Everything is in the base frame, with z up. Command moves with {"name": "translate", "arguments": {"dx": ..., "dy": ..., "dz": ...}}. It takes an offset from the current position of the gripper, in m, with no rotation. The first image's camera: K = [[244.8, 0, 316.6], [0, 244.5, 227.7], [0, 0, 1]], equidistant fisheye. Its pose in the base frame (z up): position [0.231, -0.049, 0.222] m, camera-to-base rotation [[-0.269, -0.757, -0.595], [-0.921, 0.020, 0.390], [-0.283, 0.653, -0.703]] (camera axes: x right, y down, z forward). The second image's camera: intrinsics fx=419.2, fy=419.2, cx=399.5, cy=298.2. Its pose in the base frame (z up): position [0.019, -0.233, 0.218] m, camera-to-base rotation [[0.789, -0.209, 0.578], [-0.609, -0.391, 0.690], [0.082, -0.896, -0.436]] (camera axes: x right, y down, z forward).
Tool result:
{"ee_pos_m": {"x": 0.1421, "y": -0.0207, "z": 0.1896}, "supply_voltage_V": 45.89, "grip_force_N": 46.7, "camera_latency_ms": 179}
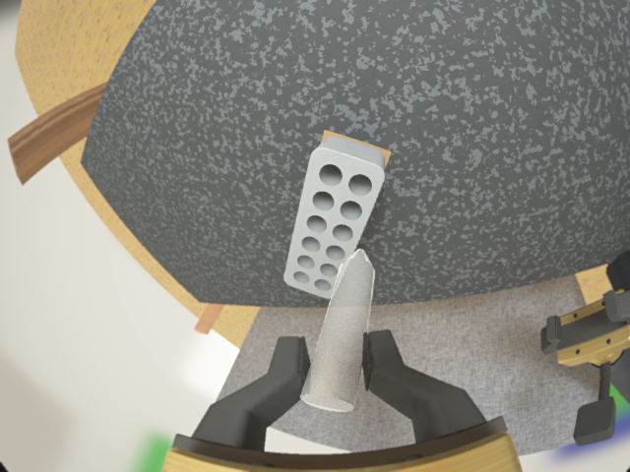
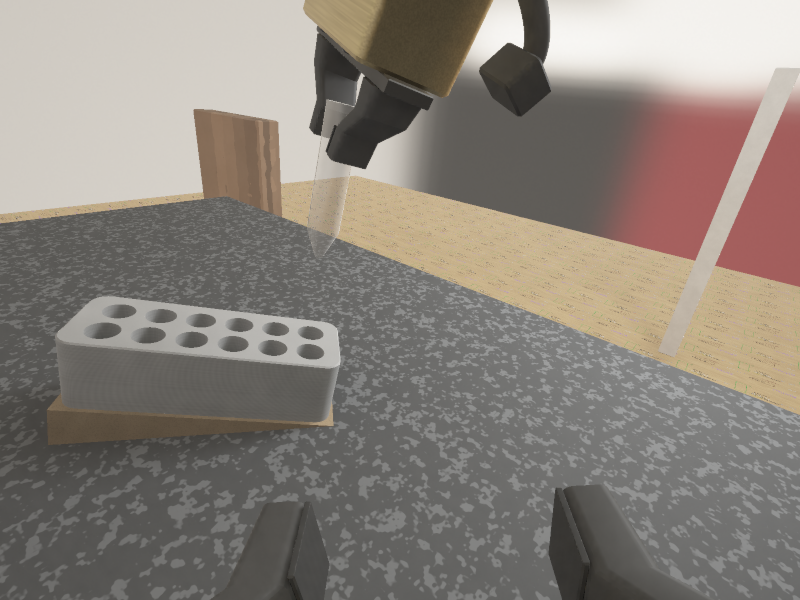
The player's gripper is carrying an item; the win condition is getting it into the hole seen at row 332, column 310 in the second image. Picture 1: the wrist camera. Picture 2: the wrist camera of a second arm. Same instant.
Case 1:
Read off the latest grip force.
46.7 N
